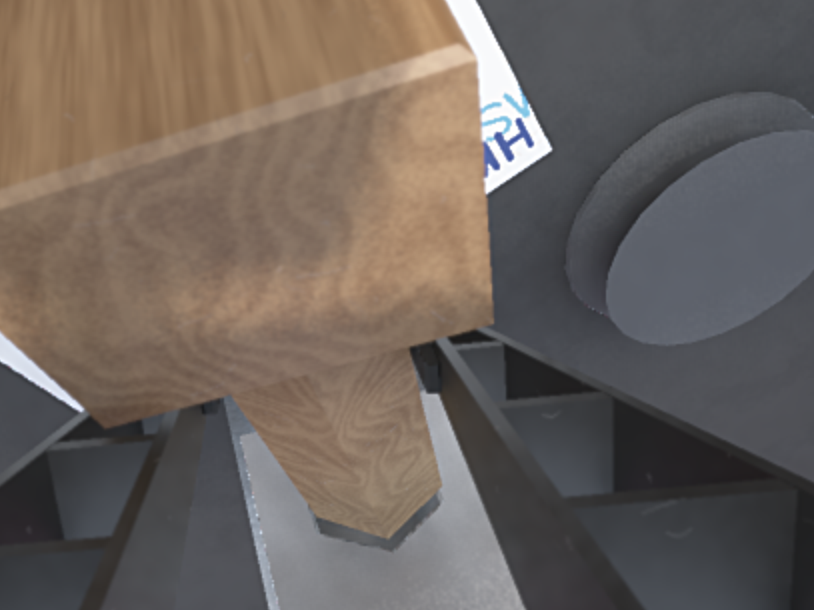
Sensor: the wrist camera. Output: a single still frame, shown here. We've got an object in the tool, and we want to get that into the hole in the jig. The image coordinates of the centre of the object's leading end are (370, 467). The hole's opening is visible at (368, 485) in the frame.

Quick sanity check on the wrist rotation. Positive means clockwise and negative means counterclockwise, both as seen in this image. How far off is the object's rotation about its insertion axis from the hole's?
6°
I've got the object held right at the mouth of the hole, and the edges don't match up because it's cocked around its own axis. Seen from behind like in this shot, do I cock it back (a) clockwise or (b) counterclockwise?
b
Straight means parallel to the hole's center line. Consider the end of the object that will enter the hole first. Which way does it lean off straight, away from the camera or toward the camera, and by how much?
Away from the camera, 15°
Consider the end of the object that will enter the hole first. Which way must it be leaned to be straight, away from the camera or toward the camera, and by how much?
Toward the camera, 15°
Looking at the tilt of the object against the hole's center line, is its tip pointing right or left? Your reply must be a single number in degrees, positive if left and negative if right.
-8
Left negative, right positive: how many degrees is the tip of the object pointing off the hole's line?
8°
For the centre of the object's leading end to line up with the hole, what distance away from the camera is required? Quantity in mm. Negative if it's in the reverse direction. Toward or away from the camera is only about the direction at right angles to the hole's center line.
3
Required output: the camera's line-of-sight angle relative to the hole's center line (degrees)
34°
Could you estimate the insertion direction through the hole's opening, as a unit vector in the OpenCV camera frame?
[0.12, 0.78, 0.62]
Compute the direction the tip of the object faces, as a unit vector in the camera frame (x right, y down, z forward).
[0.27, 0.58, 0.77]
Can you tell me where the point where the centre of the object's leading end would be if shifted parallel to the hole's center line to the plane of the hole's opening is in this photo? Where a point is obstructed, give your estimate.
(372, 496)
